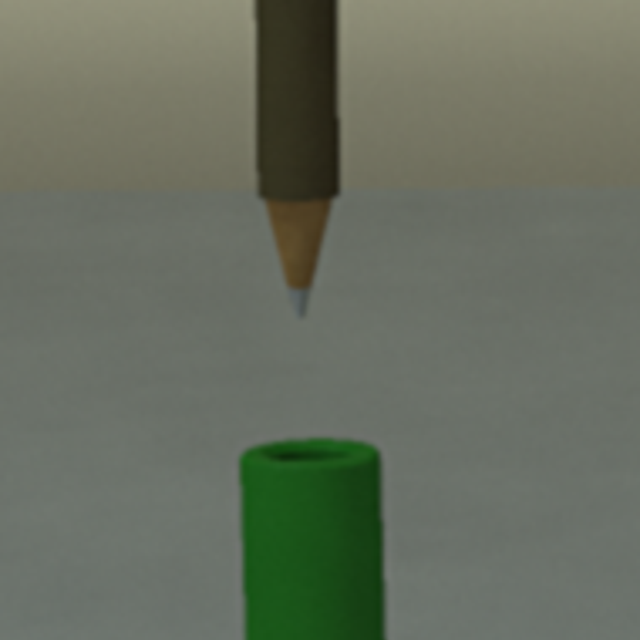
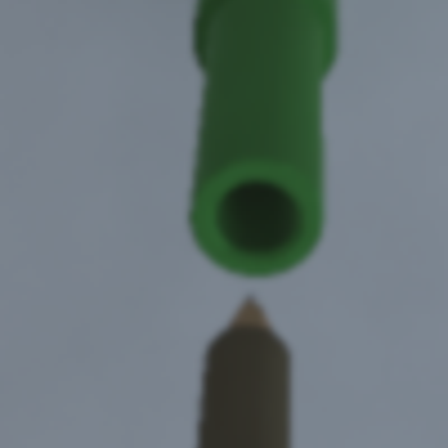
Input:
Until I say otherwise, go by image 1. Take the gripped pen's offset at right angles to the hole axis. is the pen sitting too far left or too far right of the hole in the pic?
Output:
too far left

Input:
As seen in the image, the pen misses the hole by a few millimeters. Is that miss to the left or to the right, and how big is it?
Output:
To the left, 0.6 mm

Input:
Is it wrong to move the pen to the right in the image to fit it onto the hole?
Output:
No

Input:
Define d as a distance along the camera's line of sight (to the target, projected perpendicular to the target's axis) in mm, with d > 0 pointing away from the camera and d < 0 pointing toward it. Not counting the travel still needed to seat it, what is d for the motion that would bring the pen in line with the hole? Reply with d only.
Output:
-0.8

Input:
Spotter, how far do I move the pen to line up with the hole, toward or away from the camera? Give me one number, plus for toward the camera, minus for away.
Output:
+0.8 mm

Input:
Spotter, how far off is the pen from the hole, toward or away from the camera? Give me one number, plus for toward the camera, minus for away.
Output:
-0.8 mm
